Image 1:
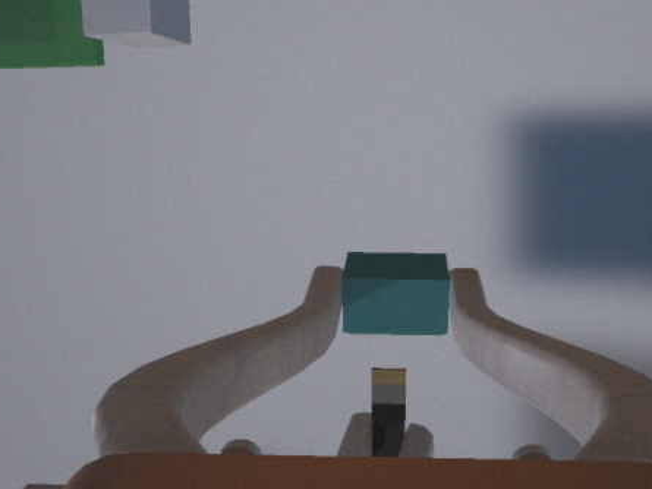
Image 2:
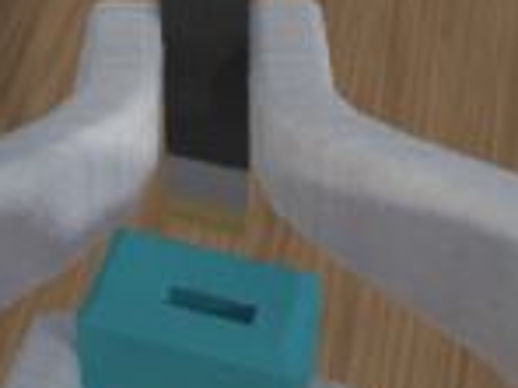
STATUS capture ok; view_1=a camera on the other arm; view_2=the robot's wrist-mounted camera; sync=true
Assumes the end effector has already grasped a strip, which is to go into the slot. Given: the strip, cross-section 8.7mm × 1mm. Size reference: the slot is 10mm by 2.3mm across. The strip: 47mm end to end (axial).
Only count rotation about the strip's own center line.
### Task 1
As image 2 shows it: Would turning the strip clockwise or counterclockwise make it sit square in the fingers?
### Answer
counterclockwise
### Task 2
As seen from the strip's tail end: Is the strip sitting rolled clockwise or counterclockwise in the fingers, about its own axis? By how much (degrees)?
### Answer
16° clockwise
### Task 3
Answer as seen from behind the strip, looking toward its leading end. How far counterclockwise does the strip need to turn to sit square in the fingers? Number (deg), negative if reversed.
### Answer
16
